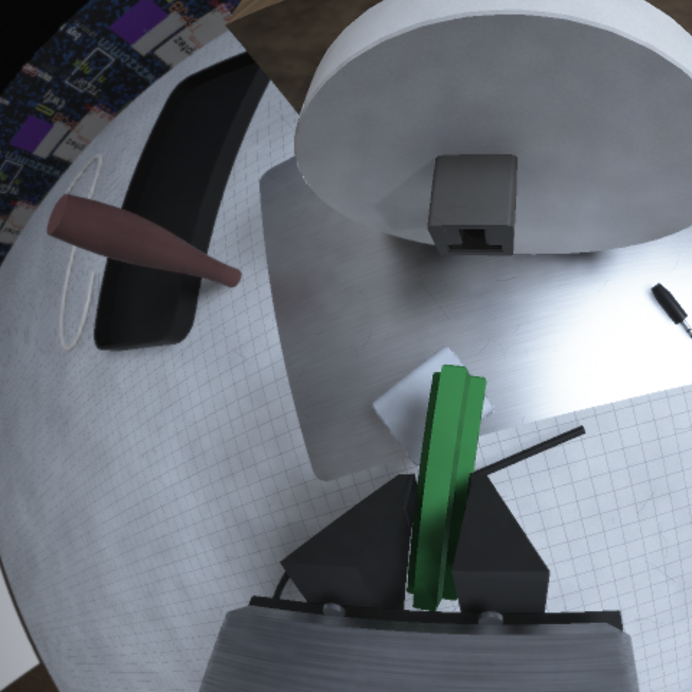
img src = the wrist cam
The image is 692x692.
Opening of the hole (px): (473, 241)
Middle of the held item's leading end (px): (458, 371)
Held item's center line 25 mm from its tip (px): (445, 454)
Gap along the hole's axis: 41.3 mm
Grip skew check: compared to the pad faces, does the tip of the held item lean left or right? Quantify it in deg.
7.9° right
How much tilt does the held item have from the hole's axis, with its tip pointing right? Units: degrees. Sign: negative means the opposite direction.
6.3
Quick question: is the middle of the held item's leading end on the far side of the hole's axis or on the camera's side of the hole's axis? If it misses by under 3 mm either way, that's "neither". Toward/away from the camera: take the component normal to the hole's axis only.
neither
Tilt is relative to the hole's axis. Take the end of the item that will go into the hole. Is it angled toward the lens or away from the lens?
Away from the lens
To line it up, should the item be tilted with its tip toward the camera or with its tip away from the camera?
Tilt it 6.9° with its tip toward the camera.
